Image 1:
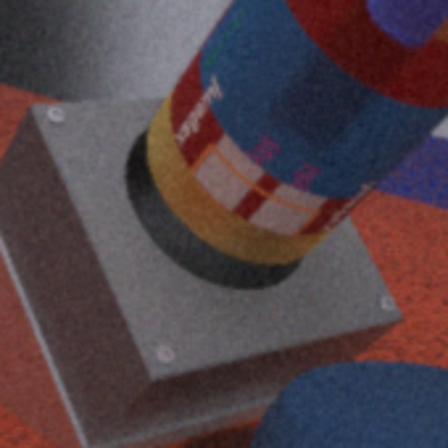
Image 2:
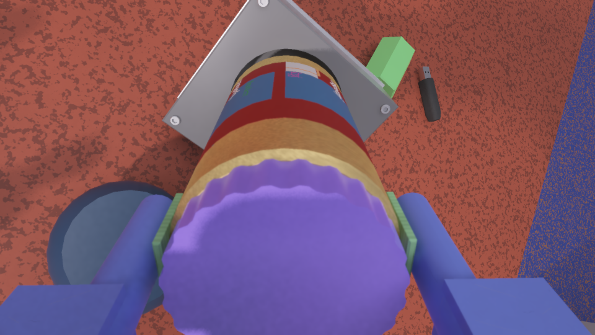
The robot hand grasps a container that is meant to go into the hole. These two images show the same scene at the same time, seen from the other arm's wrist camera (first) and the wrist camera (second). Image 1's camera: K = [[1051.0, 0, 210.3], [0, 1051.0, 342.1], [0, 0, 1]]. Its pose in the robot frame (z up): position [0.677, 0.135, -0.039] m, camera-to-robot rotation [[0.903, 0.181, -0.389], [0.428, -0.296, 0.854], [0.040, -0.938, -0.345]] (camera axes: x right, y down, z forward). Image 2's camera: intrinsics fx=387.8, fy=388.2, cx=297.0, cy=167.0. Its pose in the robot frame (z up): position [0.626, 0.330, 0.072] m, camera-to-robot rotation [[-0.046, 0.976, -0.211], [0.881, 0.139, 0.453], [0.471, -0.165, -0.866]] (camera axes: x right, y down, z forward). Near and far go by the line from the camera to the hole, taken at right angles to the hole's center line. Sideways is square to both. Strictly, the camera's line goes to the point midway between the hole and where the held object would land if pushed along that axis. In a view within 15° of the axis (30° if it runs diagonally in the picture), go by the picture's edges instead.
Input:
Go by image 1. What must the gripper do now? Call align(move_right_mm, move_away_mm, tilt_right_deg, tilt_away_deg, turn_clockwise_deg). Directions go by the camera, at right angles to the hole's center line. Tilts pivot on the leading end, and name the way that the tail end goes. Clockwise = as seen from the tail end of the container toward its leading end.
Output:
align(0.0, 0.0, 0, 0, 0)
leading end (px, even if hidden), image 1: (238, 179)
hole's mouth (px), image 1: (220, 201)
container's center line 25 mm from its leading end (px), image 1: (282, 125)
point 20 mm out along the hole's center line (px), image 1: (252, 161)
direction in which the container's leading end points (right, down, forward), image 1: [-0.46, 0.46, 0.76]
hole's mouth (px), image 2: (286, 107)
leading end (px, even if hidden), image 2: (286, 113)
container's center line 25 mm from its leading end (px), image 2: (286, 131)
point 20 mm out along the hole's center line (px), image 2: (286, 119)
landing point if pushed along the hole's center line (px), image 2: (286, 107)
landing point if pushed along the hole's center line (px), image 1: (220, 201)
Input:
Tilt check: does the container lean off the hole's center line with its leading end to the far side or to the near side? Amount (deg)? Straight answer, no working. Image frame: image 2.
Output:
0°
